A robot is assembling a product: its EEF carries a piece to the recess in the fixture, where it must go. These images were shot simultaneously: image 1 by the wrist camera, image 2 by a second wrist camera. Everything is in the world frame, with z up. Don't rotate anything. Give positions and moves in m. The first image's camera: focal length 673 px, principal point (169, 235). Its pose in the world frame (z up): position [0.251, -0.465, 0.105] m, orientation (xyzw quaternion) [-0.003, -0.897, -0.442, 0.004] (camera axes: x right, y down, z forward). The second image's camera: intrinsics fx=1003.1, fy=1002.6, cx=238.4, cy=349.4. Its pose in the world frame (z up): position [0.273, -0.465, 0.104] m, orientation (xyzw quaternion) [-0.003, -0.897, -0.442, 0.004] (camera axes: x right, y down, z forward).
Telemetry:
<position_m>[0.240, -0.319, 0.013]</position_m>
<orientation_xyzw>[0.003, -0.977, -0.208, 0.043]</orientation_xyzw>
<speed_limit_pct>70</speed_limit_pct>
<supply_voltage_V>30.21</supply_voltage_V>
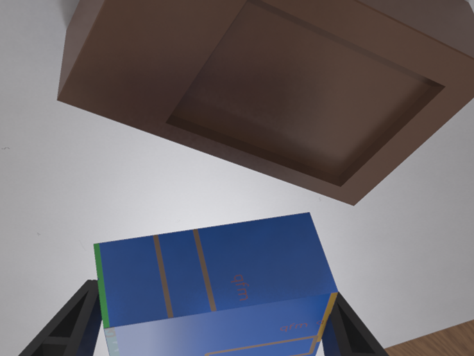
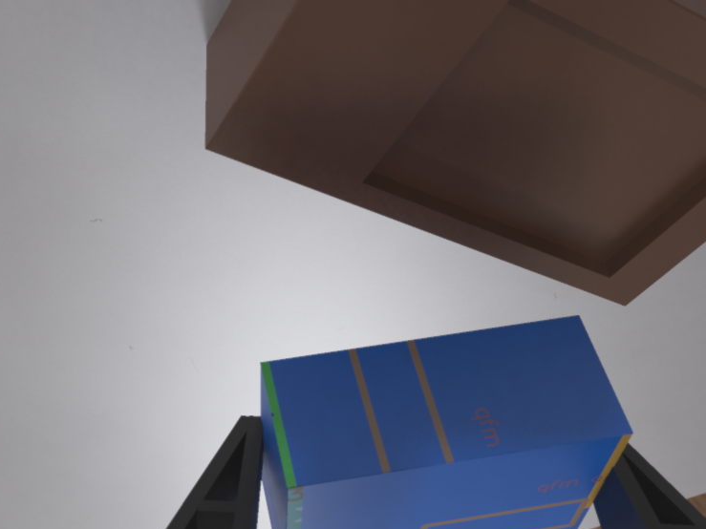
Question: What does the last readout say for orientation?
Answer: [0.003, -0.977, -0.208, 0.043]
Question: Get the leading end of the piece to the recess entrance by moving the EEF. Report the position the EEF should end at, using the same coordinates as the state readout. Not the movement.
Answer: [0.216, -0.355, -0.009]
